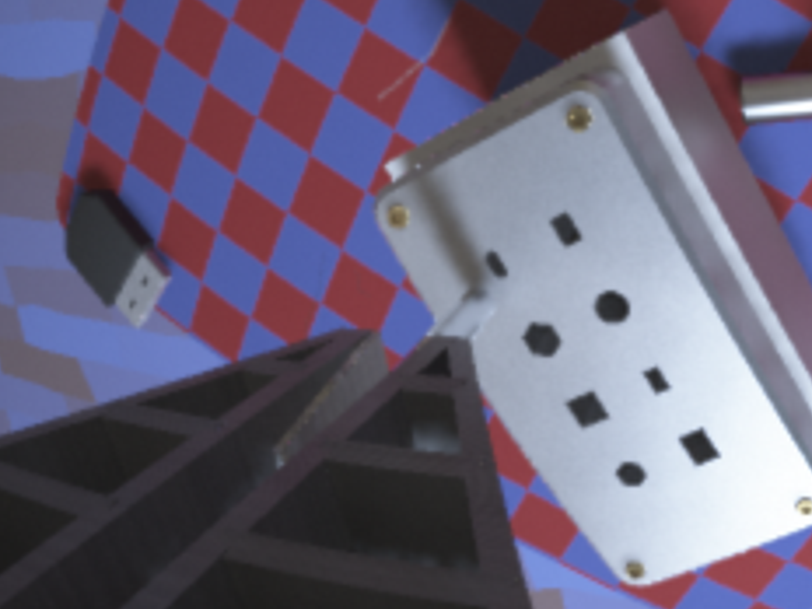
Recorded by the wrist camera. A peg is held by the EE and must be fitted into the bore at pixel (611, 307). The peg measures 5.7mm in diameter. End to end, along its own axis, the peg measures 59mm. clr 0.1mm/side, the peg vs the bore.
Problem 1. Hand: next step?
Tilt the peg's back end 4 degrees toward the bottom of the picture, pivoting on its tip. Shift the peg 21 mm right and 2 mm toward the bottom of the picture. Then guide it straight in.
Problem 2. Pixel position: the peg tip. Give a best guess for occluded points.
[480, 303]
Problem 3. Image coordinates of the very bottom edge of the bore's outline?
[613, 324]
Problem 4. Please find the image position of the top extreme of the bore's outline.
[610, 290]
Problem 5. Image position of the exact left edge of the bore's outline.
[593, 307]
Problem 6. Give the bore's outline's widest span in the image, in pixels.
37
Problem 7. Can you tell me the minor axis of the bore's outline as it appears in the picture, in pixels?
33
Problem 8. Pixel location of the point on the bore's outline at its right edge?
[630, 308]
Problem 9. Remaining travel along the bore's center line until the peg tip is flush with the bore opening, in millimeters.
3 mm
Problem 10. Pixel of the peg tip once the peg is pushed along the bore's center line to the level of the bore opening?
[485, 296]
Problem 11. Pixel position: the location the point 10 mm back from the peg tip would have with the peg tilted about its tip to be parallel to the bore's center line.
[460, 328]
